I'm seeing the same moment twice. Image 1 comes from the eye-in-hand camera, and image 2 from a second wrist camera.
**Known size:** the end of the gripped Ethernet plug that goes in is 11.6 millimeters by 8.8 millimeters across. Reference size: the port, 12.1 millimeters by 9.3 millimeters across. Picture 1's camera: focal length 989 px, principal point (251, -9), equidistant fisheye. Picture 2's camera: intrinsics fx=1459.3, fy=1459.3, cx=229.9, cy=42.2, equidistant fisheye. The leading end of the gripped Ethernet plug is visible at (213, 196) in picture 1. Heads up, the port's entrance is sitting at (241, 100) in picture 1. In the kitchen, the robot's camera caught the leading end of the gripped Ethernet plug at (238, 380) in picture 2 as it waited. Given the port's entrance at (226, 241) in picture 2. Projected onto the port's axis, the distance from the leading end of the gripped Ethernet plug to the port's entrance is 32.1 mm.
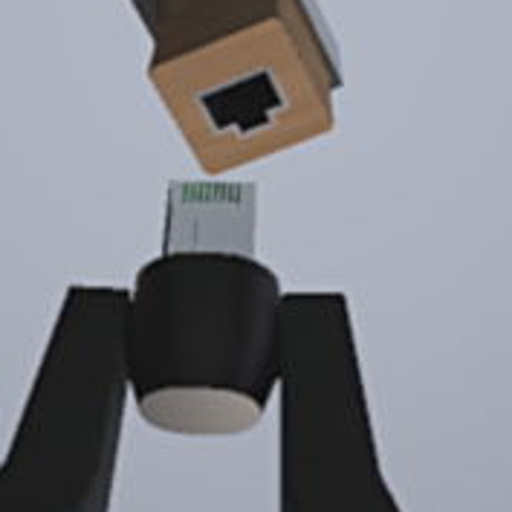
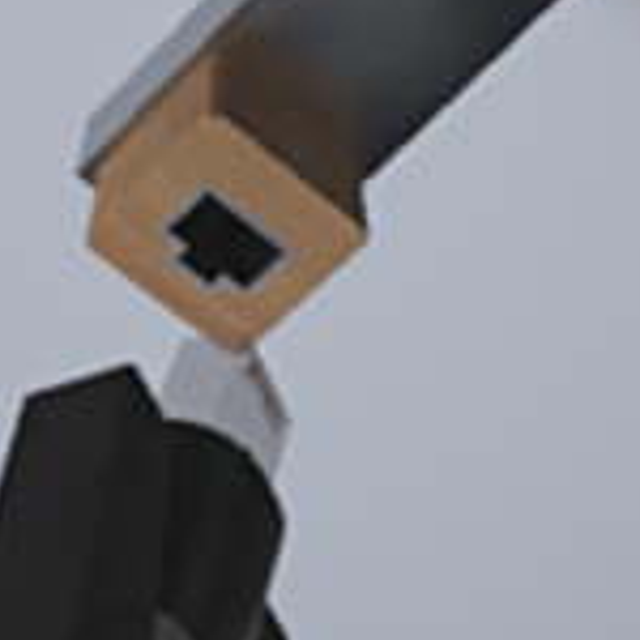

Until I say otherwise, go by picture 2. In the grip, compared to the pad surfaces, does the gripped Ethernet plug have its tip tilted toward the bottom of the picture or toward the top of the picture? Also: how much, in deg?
0.0°
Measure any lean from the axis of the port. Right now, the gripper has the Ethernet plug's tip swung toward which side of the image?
Right
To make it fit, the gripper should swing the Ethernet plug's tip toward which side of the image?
Left
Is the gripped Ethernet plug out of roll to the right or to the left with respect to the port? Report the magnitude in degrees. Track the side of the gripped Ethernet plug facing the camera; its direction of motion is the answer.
Right, 25.8°
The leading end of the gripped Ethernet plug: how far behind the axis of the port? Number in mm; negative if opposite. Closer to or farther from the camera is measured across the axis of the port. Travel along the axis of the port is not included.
-4.0
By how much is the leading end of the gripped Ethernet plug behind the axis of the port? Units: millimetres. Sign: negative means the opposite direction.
-4.0
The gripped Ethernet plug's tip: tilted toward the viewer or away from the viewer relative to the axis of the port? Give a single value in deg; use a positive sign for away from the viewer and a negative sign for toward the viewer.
-5.5
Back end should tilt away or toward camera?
toward
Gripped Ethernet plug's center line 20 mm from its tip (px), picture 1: (205, 317)
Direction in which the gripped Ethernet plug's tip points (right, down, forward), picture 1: [0.02, -0.60, 0.80]
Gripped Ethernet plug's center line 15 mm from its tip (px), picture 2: (197, 492)
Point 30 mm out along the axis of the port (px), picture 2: (220, 400)
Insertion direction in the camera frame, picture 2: [0.02, -0.39, 0.92]
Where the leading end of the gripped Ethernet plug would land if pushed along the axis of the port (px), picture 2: (241, 211)
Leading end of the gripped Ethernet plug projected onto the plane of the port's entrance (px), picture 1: (223, 84)
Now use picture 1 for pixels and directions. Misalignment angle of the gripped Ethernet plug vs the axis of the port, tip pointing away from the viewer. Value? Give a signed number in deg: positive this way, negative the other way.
-13.6
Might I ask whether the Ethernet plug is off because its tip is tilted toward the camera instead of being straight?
Yes
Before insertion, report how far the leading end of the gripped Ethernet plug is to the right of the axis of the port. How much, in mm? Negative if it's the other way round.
-3.2
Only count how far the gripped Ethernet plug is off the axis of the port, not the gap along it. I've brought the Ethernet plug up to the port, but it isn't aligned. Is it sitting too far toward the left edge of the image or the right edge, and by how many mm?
The left edge, 3.2 mm
